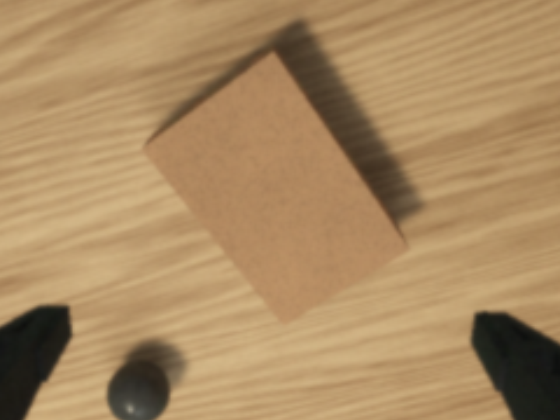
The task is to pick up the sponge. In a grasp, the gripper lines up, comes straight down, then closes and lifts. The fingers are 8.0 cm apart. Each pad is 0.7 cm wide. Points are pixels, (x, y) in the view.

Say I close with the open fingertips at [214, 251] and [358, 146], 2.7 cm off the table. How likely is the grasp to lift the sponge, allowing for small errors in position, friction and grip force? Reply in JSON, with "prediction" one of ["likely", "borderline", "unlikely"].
{"prediction": "borderline"}
